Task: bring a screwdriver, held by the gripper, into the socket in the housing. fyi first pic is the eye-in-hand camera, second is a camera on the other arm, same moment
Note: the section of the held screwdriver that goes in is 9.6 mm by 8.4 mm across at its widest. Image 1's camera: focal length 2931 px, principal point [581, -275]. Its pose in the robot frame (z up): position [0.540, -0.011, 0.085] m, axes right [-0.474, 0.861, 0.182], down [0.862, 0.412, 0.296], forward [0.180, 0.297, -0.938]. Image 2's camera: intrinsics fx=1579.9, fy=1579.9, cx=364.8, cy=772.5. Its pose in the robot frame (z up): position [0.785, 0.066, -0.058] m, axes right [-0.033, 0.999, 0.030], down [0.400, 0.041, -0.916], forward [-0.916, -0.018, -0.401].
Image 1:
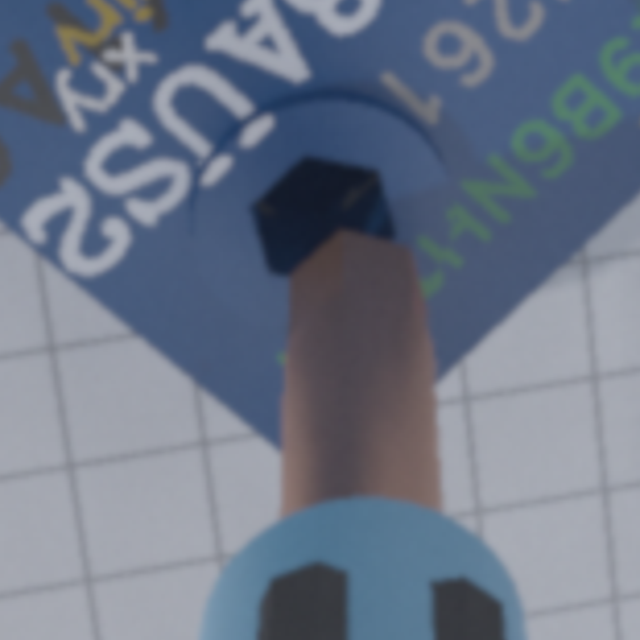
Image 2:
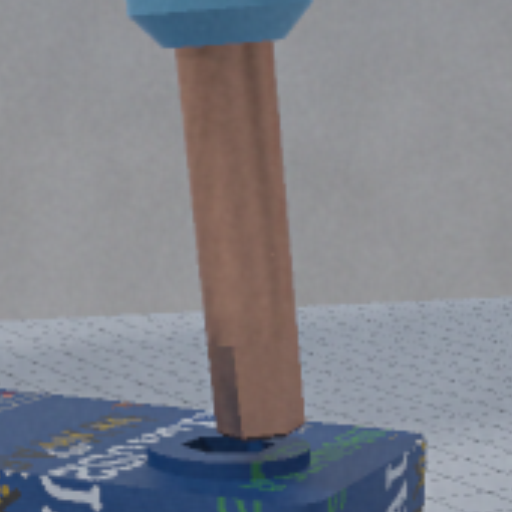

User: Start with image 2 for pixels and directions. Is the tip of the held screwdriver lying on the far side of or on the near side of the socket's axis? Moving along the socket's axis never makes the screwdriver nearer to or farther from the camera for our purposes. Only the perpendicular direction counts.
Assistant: Near side

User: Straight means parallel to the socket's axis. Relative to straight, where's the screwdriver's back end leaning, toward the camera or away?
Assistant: It's leaning toward the camera.

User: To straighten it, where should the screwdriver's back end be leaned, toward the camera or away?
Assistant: It should be leaned away from the camera.

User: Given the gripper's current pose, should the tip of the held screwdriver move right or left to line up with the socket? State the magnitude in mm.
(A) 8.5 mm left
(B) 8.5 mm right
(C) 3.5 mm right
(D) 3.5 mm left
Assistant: D

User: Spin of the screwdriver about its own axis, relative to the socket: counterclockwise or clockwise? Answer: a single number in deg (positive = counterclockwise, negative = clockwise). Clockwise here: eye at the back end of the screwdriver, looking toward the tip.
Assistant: 0

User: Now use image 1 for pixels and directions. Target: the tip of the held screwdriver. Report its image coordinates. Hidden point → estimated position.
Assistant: [358, 288]

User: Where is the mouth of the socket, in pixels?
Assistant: [323, 221]

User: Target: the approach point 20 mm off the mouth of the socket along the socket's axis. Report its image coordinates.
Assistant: [355, 369]

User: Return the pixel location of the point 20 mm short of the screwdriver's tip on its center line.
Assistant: [360, 441]

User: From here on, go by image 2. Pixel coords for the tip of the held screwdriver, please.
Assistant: [261, 431]

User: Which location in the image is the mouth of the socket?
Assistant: [228, 444]

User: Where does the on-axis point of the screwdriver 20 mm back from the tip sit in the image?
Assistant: [242, 237]

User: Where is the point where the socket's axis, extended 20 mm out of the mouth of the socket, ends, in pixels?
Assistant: [228, 253]

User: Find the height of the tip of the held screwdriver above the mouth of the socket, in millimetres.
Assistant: 2.1

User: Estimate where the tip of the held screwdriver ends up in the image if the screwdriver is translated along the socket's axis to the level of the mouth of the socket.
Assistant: [261, 451]

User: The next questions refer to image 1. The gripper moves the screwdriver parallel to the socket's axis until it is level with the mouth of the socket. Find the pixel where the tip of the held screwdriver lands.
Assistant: [355, 274]
